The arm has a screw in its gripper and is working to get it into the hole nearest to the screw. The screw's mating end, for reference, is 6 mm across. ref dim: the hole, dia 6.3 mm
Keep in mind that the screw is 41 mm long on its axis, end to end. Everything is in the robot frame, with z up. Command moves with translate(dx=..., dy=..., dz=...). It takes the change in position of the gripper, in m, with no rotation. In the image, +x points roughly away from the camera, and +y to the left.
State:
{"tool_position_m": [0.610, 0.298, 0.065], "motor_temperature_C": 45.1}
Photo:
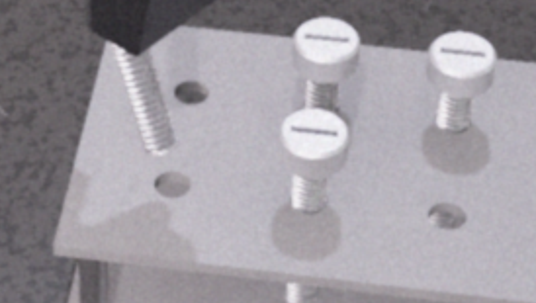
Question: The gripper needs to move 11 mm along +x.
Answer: translate(dx=0.011, dy=0.000, dz=0.000)
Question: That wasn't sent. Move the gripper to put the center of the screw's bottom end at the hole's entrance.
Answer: translate(dx=0.002, dy=-0.002, dz=-0.010)
